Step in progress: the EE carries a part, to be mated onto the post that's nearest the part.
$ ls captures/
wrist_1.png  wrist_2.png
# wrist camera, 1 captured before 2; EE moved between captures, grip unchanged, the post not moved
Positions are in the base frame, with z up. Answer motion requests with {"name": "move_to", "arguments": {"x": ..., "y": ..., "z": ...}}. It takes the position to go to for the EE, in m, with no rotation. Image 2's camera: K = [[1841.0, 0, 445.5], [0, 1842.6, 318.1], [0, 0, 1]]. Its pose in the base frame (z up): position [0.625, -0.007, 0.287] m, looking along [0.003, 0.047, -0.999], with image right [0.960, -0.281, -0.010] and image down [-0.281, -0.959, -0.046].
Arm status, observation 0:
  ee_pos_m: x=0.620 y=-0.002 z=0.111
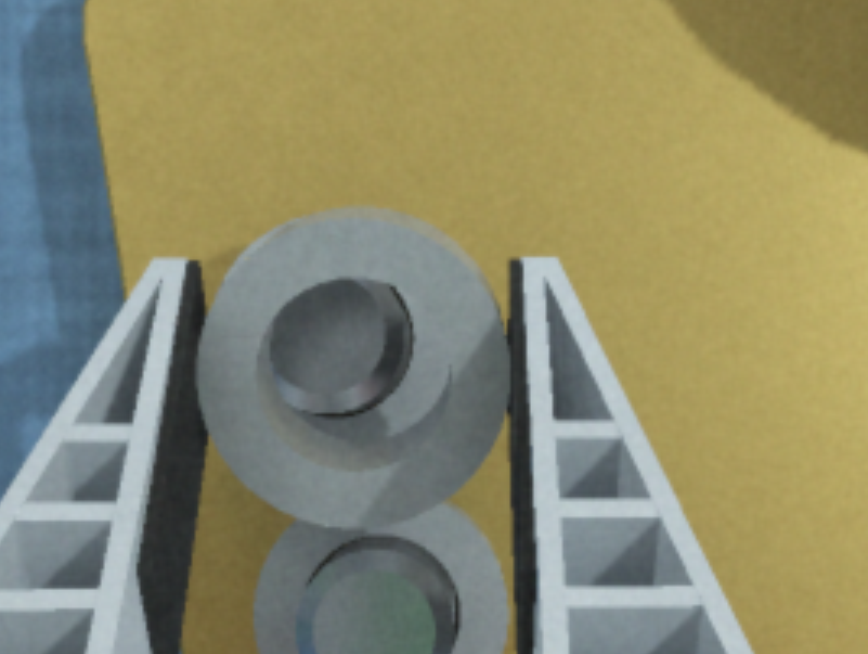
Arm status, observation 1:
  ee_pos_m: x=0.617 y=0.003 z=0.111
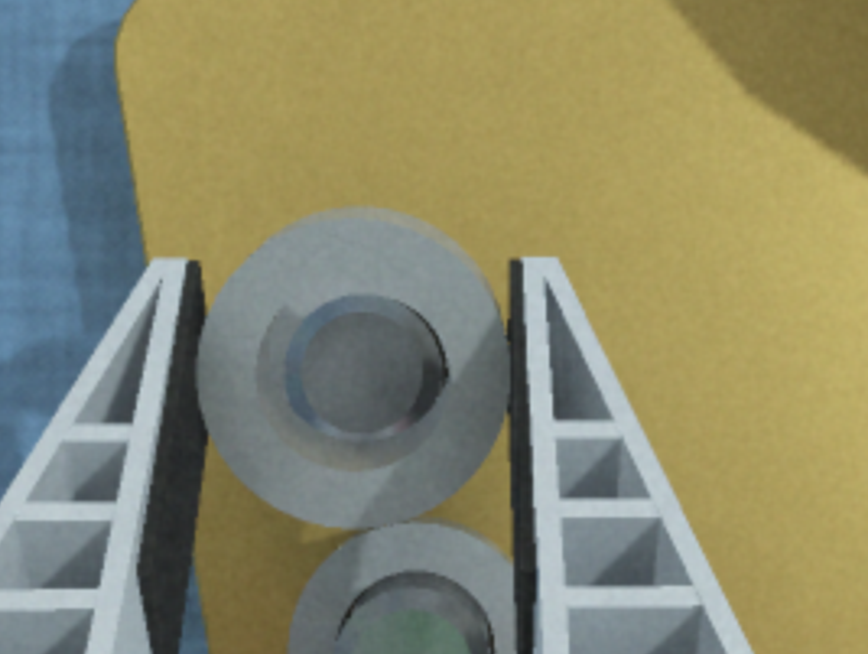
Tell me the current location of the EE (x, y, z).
x=0.617 y=0.003 z=0.111

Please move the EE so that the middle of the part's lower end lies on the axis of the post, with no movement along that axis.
{"name": "move_to", "arguments": {"x": 0.616, "y": 0.001, "z": 0.111}}

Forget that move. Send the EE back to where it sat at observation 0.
{"name": "move_to", "arguments": {"x": 0.620, "y": -0.002, "z": 0.111}}
